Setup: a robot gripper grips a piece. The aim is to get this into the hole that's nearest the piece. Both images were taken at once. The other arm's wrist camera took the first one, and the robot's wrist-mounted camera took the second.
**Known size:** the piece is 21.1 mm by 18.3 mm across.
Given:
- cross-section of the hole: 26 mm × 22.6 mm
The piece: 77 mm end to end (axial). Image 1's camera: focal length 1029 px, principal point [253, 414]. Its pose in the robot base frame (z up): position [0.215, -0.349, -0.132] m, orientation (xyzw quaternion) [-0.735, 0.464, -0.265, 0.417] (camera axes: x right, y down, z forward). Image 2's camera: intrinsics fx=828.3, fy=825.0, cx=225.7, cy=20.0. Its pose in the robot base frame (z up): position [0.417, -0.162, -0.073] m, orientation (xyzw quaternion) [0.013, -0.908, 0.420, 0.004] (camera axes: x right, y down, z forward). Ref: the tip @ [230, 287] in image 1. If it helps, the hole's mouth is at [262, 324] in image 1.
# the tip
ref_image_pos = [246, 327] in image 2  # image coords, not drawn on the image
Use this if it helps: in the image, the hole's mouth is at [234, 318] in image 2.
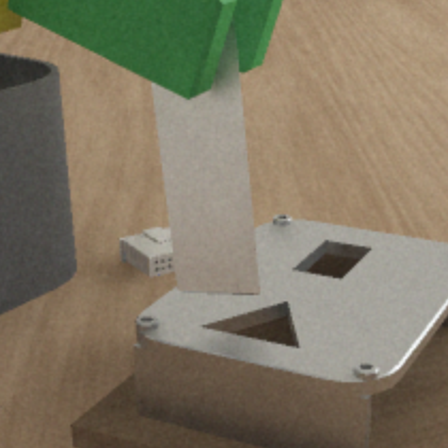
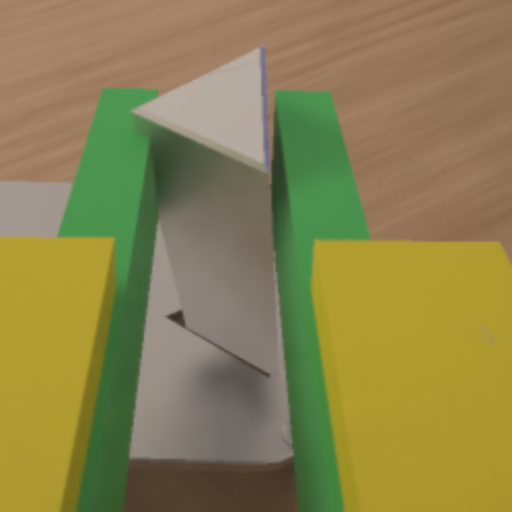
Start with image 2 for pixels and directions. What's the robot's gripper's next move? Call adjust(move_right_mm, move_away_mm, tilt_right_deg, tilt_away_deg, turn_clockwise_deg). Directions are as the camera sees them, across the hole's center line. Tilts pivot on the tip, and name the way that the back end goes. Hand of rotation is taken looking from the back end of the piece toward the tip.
adjust(-2.7, 7.0, 4, 8, 1)
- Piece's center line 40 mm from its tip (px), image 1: [211, 110]
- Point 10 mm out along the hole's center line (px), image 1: [262, 285]
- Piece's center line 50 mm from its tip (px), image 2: [232, 206]
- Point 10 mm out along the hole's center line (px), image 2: [235, 293]
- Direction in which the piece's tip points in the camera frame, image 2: [0.06, 0.66, 0.75]
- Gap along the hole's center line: 9.2 mm
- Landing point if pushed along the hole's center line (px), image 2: [245, 350]
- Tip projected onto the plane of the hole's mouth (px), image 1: [230, 323]
